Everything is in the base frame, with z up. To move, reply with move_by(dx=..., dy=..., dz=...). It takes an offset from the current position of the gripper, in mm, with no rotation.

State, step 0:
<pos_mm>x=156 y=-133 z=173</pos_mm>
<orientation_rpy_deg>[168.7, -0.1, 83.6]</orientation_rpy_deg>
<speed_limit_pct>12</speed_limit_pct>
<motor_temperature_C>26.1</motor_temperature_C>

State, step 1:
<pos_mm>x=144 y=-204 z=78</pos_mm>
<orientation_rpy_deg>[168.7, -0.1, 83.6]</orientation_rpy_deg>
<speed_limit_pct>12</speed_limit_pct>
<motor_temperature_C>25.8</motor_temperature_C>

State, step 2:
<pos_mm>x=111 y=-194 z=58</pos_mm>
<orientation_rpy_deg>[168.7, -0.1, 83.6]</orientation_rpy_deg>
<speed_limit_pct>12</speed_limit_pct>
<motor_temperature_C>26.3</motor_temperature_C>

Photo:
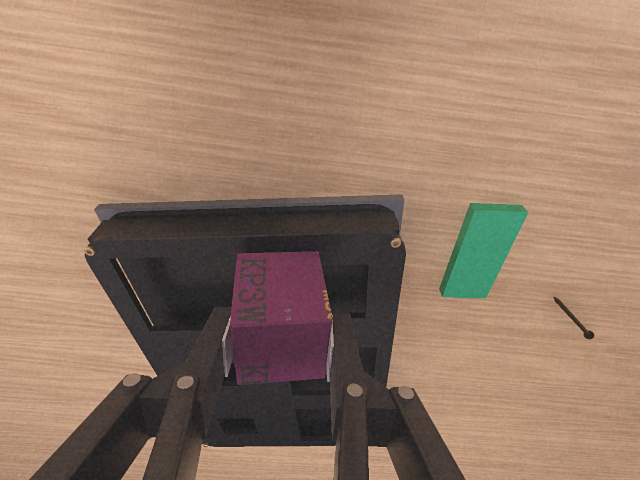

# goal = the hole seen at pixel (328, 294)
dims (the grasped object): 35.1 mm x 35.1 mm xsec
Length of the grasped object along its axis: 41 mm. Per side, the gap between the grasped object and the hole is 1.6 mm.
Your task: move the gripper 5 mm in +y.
move_by(dx=0, dy=5, dz=0)
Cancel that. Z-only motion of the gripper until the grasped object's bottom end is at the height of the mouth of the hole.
move_by(dx=0, dy=0, dz=-3)
